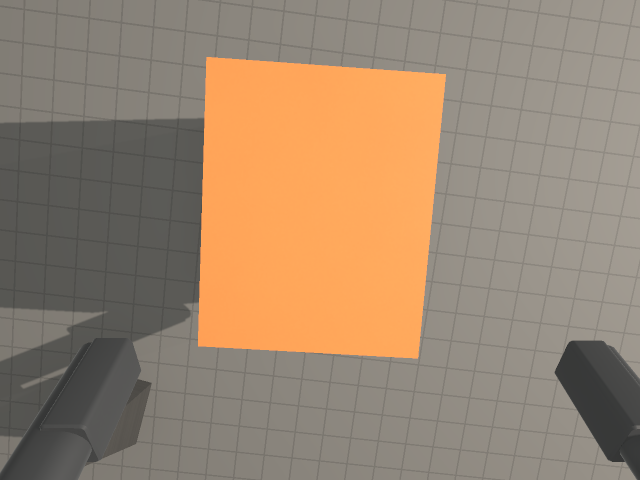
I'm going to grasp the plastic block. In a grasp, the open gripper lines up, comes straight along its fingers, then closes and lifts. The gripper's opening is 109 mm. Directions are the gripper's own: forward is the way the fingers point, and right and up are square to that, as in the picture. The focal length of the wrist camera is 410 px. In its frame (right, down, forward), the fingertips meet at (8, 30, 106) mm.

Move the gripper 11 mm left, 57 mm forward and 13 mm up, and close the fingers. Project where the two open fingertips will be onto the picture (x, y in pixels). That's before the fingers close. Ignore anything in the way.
(158, 207) and (462, 210)

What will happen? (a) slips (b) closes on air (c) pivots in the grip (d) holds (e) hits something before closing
d

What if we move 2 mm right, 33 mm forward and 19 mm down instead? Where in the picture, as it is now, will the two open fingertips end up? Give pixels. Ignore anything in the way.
(191, 319) and (501, 321)

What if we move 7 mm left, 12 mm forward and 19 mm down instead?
(142, 369) and (497, 371)

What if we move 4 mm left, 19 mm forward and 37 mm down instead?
(170, 386) and (485, 387)

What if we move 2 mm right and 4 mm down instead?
(148, 366) and (561, 368)

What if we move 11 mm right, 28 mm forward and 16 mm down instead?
(212, 323) and (535, 325)
